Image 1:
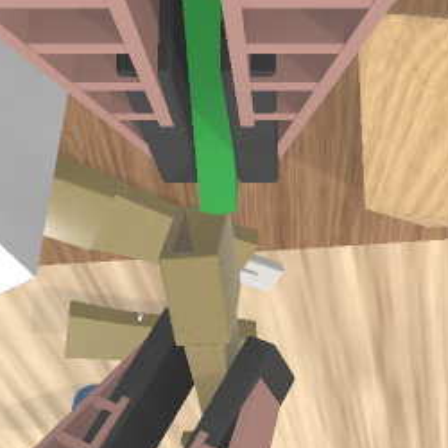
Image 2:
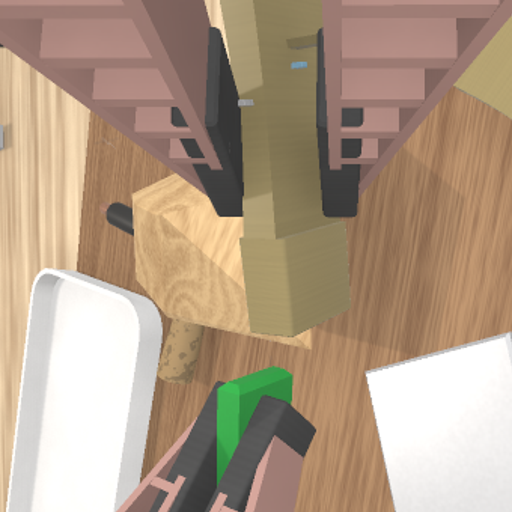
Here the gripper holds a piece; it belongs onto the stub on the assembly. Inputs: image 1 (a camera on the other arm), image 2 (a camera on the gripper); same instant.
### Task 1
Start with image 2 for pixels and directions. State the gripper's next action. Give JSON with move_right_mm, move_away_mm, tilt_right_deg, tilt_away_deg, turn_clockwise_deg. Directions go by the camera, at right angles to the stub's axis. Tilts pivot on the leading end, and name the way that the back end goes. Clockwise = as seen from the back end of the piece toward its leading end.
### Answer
{"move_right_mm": -9.1, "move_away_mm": -1.9, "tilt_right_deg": 8, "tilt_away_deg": 2, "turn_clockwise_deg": 2}

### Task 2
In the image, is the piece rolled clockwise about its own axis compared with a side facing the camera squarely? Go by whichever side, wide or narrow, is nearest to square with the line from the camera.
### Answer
Yes

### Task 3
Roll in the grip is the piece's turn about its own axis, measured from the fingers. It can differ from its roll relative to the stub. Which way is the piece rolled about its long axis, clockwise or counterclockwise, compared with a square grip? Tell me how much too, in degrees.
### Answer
Clockwise, 31°

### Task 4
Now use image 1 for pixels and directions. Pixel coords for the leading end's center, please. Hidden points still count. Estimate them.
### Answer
(195, 229)

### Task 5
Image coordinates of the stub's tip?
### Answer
(222, 192)

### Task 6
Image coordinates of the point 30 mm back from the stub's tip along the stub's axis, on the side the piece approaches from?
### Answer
(230, 328)

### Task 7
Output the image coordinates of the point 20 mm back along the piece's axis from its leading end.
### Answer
(211, 319)

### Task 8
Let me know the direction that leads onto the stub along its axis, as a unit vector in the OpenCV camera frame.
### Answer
[0.00, -0.76, -0.64]

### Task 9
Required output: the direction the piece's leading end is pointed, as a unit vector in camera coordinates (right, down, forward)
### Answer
[-0.09, -0.82, -0.56]

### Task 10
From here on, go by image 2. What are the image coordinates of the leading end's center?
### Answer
(303, 320)

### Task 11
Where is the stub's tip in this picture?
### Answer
(256, 375)

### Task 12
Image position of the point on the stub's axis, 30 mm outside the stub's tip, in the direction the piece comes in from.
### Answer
(261, 228)

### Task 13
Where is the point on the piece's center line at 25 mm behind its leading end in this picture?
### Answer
(291, 195)

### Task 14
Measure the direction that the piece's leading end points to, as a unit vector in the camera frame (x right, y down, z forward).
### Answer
[0.07, 0.94, 0.33]

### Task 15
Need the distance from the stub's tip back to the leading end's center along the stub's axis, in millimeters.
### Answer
11.7 mm

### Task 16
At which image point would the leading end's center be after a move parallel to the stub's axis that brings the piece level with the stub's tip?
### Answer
(300, 373)

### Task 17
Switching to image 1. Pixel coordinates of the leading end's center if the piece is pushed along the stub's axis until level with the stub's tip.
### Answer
(190, 172)
